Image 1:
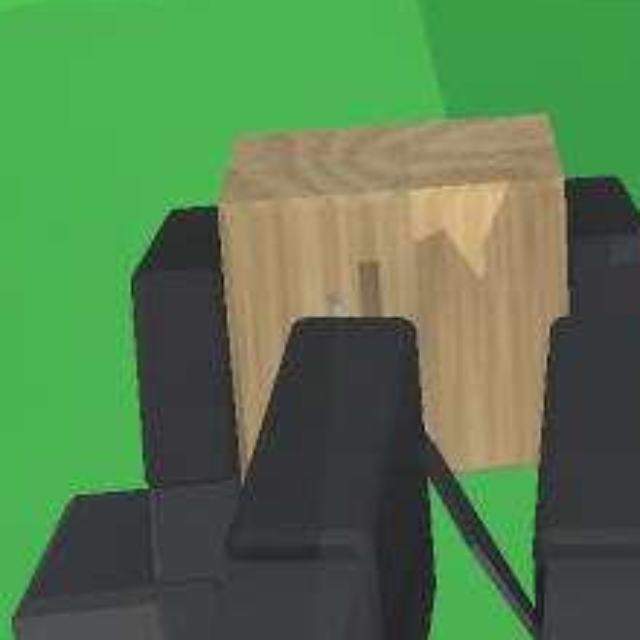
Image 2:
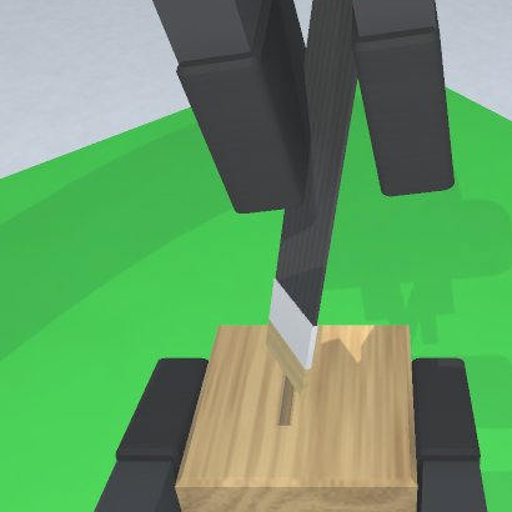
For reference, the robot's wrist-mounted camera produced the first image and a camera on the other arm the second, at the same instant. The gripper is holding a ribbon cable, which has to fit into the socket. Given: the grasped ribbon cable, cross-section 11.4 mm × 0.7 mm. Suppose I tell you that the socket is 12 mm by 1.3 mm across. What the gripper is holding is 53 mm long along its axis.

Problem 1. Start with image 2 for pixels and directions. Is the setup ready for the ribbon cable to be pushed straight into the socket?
No. Tilt the ribbon cable's tail end 12.2° left and 10.2° towards the camera, pivoting on its tip. Roll it 29.4° clockwise, as seen from its tail end. Then push it straight in.
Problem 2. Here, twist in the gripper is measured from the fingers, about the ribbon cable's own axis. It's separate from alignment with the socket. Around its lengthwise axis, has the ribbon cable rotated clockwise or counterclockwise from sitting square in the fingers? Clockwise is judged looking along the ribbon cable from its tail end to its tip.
counterclockwise
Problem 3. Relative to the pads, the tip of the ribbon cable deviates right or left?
left
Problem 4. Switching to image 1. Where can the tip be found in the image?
(369, 350)
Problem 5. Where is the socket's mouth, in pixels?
(373, 332)
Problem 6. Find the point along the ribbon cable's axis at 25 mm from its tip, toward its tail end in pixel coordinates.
(428, 450)
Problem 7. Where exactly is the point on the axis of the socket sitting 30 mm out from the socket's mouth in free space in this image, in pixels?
(368, 555)
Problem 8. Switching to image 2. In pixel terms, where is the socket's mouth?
(289, 385)
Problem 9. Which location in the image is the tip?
(284, 368)
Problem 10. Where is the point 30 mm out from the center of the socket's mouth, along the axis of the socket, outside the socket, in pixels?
(267, 190)
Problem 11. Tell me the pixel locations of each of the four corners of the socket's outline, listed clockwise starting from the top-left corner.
(288, 351), (298, 351), (289, 423), (278, 423)
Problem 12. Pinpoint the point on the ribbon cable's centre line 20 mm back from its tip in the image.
(306, 226)
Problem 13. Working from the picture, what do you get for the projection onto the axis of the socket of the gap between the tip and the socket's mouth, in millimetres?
3.1
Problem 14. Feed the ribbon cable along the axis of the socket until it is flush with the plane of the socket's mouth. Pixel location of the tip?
(286, 385)
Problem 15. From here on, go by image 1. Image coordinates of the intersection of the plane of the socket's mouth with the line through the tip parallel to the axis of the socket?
(369, 332)
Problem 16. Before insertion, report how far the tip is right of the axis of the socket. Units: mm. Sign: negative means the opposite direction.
-0.3
